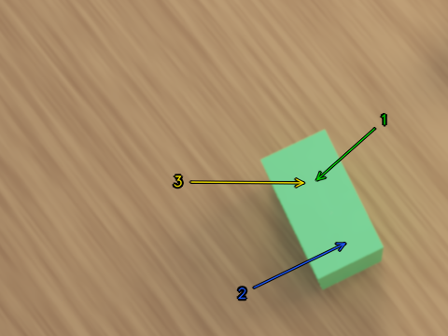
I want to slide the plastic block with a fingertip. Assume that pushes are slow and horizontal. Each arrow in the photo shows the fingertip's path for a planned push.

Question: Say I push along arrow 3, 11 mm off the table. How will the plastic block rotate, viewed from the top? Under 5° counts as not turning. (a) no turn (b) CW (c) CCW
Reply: b

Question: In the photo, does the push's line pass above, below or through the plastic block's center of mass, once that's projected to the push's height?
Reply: Above it

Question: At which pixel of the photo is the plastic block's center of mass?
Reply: (323, 212)

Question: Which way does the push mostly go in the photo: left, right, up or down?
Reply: right

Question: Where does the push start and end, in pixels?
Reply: From (191, 182) to (303, 182)
